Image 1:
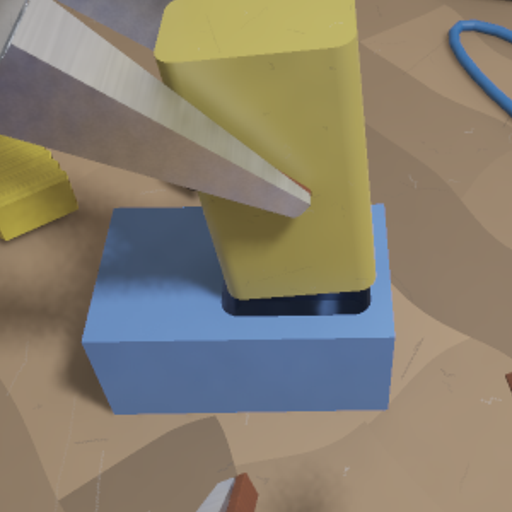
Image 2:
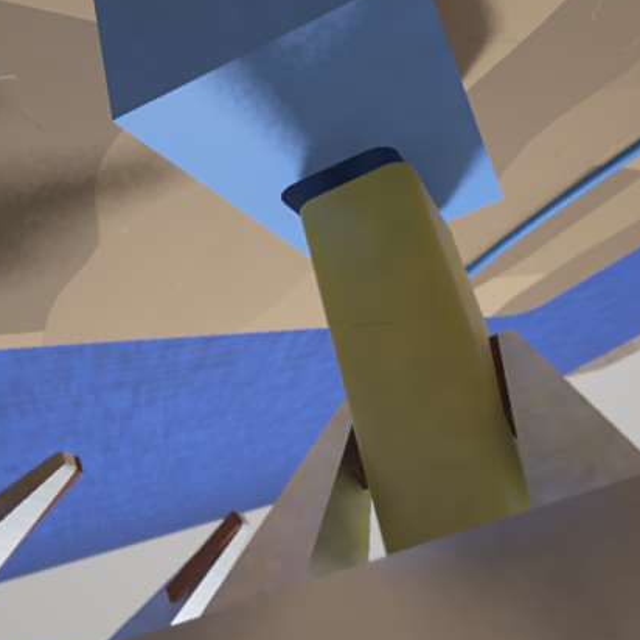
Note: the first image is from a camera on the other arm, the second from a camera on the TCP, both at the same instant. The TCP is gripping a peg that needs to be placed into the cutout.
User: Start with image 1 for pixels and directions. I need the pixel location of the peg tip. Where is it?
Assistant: [301, 260]
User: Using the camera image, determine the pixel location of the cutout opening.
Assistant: [296, 278]
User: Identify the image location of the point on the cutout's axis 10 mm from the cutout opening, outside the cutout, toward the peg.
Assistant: [295, 253]
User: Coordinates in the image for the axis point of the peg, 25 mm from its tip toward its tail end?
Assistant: [288, 189]
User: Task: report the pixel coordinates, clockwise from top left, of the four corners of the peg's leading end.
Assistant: [233, 233], [372, 221], [377, 289], [226, 300]
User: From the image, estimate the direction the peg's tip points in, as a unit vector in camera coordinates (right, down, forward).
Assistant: [0.09, 0.63, 0.78]
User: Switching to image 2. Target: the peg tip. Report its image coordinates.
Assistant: [382, 225]
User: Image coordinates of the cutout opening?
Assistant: [365, 205]
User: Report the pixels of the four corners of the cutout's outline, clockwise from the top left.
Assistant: [271, 193], [390, 139], [439, 215], [346, 254]
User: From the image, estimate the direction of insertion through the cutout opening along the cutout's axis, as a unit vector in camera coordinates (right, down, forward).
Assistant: [-0.29, -0.89, 0.35]
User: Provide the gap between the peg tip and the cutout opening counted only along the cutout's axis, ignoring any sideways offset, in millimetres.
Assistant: 5.4
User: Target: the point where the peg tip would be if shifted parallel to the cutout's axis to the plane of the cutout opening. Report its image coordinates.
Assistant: [375, 204]
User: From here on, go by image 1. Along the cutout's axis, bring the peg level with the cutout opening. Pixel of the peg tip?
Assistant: [302, 273]
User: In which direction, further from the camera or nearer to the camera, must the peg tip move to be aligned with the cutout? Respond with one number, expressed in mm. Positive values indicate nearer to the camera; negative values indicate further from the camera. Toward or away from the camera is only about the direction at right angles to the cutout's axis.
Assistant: +1.9
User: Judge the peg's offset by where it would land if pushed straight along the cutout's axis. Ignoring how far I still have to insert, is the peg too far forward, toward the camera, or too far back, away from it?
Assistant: It's too far back.
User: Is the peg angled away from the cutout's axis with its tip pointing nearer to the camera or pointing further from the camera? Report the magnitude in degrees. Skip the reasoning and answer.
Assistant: 1° nearer
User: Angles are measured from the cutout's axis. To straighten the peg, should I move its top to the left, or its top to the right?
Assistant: Top to the right
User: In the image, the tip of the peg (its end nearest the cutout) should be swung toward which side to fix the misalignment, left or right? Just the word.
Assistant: left
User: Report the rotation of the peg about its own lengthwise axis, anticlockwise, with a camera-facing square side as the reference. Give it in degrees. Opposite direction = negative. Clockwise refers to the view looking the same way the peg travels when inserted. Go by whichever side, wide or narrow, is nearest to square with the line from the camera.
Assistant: -8
